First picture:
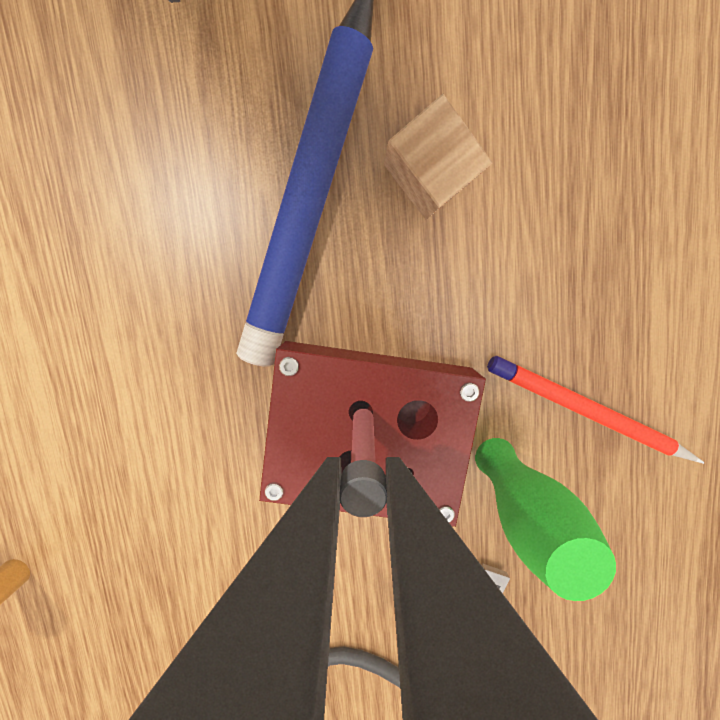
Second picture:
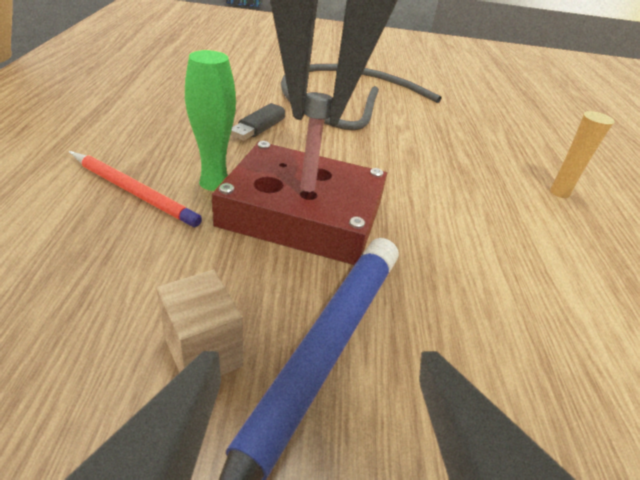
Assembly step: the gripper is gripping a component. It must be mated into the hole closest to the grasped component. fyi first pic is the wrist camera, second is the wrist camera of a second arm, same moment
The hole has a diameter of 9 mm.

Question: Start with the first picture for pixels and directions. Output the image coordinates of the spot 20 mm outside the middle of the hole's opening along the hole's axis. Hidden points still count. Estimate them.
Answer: [360, 431]
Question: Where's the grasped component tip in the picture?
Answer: [363, 417]
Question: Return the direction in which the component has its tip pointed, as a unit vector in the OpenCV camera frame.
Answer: [0.00, -0.32, 0.95]
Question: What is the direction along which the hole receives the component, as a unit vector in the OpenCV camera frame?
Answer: [-0.01, -0.18, 0.98]
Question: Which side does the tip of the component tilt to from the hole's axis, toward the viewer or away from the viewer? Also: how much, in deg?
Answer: 9 deg toward
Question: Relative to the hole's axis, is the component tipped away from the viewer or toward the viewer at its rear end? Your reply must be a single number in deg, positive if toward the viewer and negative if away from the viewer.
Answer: -9
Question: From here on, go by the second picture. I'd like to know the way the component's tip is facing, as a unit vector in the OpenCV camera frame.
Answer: [-0.13, 0.85, 0.51]
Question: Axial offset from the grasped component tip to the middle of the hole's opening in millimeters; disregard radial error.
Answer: 2.7 mm
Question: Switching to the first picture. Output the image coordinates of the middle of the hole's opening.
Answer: [360, 412]
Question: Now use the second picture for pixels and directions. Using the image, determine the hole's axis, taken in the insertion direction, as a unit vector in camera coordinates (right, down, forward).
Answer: [-0.11, 0.77, 0.63]
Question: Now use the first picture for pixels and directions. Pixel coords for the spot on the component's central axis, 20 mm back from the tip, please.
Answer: [363, 446]
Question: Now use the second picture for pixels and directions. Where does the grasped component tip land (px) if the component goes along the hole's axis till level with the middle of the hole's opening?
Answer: [307, 193]
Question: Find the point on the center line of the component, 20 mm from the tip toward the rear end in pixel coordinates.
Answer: [312, 151]
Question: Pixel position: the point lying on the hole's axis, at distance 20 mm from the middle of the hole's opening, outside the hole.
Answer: [312, 159]
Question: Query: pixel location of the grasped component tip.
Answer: [307, 189]
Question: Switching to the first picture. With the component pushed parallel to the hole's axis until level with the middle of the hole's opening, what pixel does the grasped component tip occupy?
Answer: [363, 414]
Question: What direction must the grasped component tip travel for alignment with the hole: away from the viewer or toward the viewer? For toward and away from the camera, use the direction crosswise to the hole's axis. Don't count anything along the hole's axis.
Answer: Toward
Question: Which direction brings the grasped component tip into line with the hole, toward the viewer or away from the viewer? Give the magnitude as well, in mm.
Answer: 1.0 mm toward
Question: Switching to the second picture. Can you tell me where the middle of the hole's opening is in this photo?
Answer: [308, 195]
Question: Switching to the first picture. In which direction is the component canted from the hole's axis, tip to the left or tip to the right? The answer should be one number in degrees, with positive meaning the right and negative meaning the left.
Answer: 0
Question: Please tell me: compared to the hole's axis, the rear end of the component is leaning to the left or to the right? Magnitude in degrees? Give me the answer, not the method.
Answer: 0 deg
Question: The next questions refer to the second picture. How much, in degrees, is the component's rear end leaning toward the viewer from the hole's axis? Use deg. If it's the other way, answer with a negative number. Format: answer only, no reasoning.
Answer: -8
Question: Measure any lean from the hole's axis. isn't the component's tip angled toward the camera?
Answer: yes
